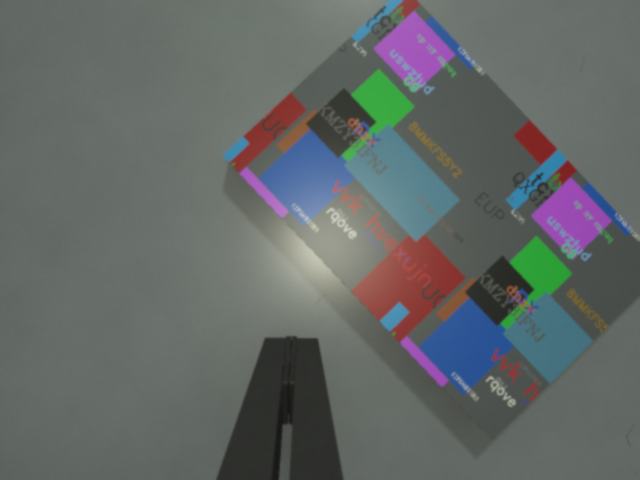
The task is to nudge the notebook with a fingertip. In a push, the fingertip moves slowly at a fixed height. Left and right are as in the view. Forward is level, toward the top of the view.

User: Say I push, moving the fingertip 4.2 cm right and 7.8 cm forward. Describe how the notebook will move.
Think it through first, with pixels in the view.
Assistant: The push goes from (291, 355) to (408, 135).
In the view, it goes mostly up.
The center of mass is at (443, 213).
The push's line passes left of the center of mass.
Pushing up, left of the center of mass, turns it clockwise.
Answer: It slides, and turns clockwise by about 35° (seen from above).

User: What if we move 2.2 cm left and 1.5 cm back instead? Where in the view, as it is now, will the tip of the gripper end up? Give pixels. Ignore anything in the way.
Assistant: (228, 399)

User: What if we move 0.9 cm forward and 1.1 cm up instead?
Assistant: (290, 336)

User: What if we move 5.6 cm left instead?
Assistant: (131, 356)

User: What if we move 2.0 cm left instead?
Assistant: (235, 355)

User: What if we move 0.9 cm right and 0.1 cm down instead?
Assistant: (318, 354)

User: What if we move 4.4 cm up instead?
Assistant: (285, 396)

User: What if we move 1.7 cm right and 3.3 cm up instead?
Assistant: (346, 382)
